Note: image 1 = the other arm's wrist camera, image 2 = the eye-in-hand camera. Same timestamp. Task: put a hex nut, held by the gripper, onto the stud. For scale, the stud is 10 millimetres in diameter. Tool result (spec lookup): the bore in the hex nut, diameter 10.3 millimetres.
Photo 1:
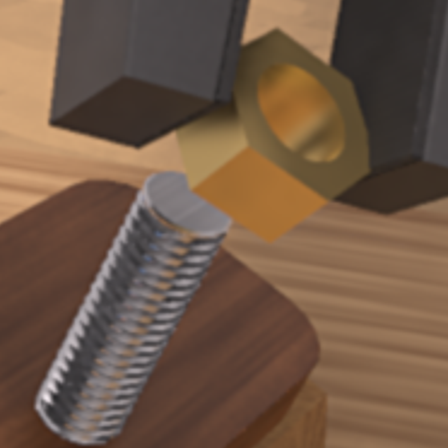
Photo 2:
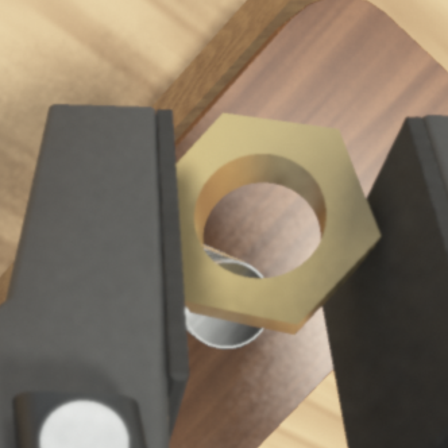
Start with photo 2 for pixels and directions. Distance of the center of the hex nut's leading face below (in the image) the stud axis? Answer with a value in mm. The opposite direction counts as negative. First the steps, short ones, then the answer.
Leading end at (260, 237), stud at (227, 304)
Gap along the axis ≈ 12.3 mm
Pushed straight on, it lands at (233, 230)
Its miss has a component of 73.9 px toward the top of the picture
Scale that way ≈ 9.39 px/mm
Offset = 73.9 / 9.39 = 7.9 mm
=> -7.9

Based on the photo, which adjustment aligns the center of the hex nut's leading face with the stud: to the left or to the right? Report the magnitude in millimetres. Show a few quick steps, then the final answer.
Leading end at (260, 237), stud at (227, 304)
Gap along the axis ≈ 12.3 mm
Pushed straight on, it lands at (233, 230)
Its miss has a component of 4.6 px to the right
Scale that way ≈ 9.49 px/mm
Offset = 4.6 / 9.49 = 0.5 mm
=> left, 0.5 mm

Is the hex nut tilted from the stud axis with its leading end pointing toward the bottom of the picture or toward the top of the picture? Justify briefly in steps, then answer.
Leading end at (260, 237)
10 mm back along its center line: (258, 210)
If it were straight, that would be at (290, 245)
The difference has a component of 34.7 px toward the top of the picture
At about 12.81 px/mm, that's 34.7 / 12.81 = 2.7 mm
Its rear end leans asin(2.7 / 10) = 16° that way, so its leading end points toward the bottom of the picture
=> down

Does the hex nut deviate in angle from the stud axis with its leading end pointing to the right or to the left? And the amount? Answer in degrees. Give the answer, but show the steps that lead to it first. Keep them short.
Leading end at (260, 237)
10 mm back along its center line: (258, 210)
If it were straight, that would be at (290, 245)
The difference has a component of 30.3 px to the left
At about 12.88 px/mm, that's 30.3 / 12.88 = 2.4 mm
Its rear end leans asin(2.4 / 10) = 14° that way, so its leading end points to the right
=> right, 14°
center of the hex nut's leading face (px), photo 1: (243, 156)
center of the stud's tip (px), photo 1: (189, 201)
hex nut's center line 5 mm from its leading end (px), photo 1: (277, 130)
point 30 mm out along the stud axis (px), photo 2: (309, 366)
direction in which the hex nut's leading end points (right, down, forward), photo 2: [0.26, 0.16, 0.95]
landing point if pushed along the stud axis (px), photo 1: (193, 252)

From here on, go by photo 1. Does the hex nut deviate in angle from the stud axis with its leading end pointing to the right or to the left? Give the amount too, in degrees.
left, 19°

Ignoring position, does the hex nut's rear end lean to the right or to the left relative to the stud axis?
right
